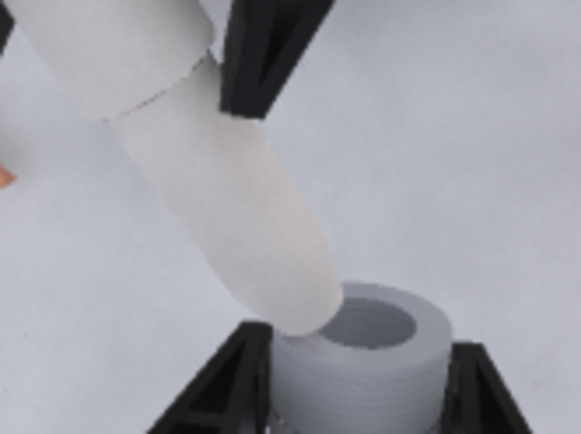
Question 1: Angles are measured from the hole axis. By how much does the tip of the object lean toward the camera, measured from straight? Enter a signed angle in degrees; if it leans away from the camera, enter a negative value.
-15.8°
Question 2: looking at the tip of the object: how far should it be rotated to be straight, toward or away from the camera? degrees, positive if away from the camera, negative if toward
-15.8°
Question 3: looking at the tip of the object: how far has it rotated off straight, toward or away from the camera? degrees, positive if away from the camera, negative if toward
+15.8°
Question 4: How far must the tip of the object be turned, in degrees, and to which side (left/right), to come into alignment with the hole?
30.4 degrees, left
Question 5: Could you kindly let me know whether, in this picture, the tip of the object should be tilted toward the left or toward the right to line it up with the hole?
The tip should be tilted toward the left.
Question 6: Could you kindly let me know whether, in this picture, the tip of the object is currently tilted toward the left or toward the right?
The tip is tilted toward the right.
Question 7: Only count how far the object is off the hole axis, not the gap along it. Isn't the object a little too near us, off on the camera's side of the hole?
Yes
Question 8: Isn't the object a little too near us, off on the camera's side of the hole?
Yes
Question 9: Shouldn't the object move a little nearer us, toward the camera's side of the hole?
No
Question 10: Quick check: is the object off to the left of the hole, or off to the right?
It's off to the left.
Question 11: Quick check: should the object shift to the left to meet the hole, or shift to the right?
It should shift to the right.
